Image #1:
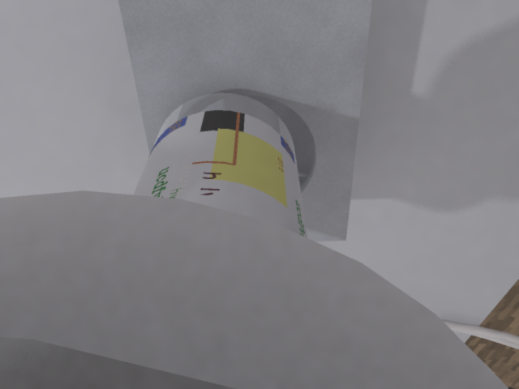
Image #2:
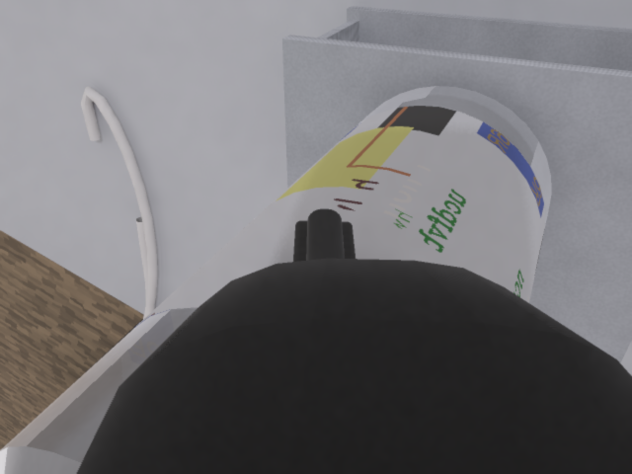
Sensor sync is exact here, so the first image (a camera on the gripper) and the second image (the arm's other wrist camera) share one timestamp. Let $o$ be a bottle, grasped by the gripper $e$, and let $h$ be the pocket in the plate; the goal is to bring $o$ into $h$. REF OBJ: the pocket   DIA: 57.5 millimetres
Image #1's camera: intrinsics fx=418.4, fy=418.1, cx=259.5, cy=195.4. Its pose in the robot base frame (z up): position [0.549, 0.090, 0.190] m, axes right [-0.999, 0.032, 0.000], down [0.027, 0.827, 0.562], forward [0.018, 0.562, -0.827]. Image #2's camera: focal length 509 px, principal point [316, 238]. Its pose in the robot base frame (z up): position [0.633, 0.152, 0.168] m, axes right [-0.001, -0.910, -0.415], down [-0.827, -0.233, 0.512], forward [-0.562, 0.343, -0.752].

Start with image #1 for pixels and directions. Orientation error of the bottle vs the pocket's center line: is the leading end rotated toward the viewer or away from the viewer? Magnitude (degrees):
toward, 1 degree
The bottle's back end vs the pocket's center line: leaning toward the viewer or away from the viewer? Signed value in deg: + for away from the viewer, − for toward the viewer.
1
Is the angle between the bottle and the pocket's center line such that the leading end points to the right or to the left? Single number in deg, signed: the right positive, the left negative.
0
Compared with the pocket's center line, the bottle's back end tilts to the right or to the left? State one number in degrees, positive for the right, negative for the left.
0
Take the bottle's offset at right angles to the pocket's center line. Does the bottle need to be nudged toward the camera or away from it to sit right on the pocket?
Away from it
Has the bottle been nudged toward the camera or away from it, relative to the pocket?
Toward it
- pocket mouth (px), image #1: [248, 160]
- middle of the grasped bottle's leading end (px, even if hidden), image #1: [226, 156]
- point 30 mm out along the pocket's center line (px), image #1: [246, 200]
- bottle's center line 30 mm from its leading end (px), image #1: [220, 199]
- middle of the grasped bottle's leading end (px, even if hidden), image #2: [442, 184]
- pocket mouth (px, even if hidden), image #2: [424, 199]
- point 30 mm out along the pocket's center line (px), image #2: [394, 253]
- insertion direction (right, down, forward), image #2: [0.41, -0.51, 0.75]
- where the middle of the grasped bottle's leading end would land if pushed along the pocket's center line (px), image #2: [446, 176]
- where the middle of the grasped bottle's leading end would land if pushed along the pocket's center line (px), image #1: [227, 149]
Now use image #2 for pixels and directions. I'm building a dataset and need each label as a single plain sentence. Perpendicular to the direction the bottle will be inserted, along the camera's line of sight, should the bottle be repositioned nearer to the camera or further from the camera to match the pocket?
It should be repositioned further from the camera.
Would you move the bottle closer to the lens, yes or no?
No
